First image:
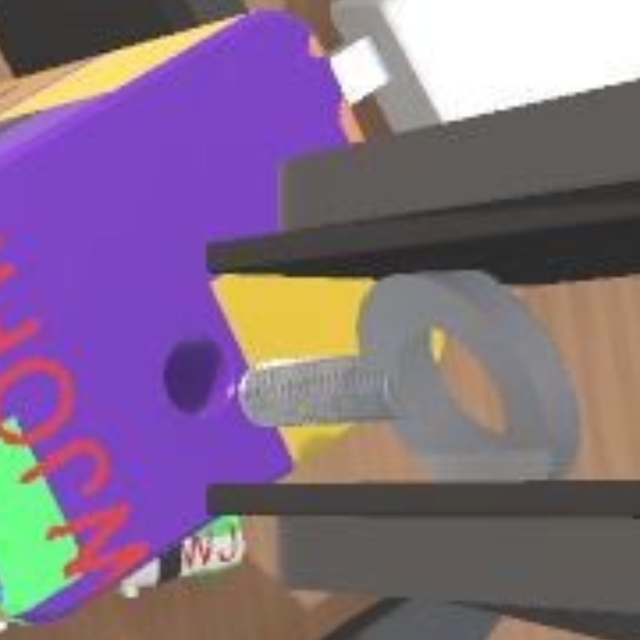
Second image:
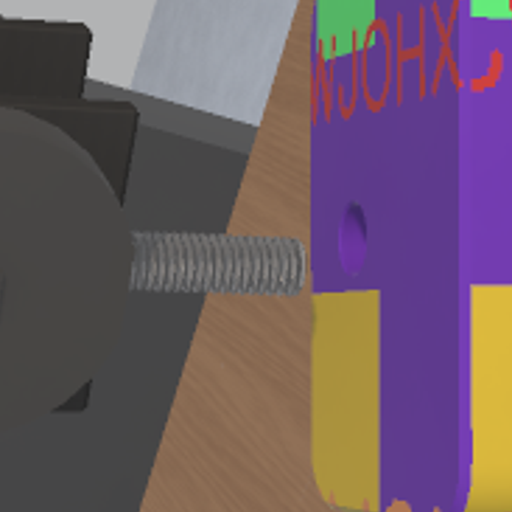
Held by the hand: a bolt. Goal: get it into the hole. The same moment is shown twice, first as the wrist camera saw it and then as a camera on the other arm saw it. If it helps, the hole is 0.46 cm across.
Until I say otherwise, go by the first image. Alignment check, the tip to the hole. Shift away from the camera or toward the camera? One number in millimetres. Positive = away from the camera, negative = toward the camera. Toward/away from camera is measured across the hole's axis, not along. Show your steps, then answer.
The first image: tip at [266, 394], hole at [199, 377]
The second image: tip at [296, 267], hole at [352, 238]
Let g be the gap along the axis, d the offset away from the first image's camera, and s the offset downward in the first image
s ≈ 1.3 mm
In the first image it looks 3.8 mm out along the axis: 0.55 g + 0.83 d - 0.01 s = 3.8
In the second image it looks 3.6 mm out along the axis: 0.93 g + 0.13 d + 0.34 s = 3.6
Solving: g = 3.0 mm, d = 2.6 mm
Answer: -2.6

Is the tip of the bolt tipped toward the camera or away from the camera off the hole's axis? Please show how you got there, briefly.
If it were straight, the bolt would be seen about 35° from end-on
It's seen about 33° from end-on
Its back end leans 35 - 33 = 2° toward the camera, so its tip points away from the camera
Answer: Away

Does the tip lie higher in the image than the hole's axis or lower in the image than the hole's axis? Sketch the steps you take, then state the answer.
Tip at [266, 394], hole at [199, 377]
Gap along the axis ≈ 3.0 mm
Pushed straight in, it lands at [237, 396]
Its miss has a component of 22.7 px down in the image
Scale that way ≈ 16.87 px/mm
Offset = 22.7 / 16.87 = 1.3 mm
Answer: Lower

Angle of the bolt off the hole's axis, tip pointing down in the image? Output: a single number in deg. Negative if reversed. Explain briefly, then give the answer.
Tip at [266, 394]
20 mm back along its center line: [479, 381]
If it were straight, that would be at [487, 375]
The difference has a component of 5.2 px down in the image
At about 19.05 px/mm, that's 5.2 / 19.05 = 0.3 mm
Its back end leans asin(0.3 / 20) = 1° that way, so its tip points up in the image
Answer: -1
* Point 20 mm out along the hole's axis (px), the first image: [409, 356]
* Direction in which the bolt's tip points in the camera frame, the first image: [-0.35, 0.02, 0.94]
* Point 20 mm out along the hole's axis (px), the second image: [56, 235]
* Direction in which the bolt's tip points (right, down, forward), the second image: [0.98, 0.03, 0.21]
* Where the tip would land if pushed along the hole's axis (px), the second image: [339, 267]

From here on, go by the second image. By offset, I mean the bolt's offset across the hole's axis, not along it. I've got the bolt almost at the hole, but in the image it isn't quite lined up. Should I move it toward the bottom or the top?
top

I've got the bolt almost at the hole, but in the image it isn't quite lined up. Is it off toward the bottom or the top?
bottom

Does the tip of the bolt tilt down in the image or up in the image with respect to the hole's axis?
Down

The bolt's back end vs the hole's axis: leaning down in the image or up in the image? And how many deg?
Up, 2 degrees
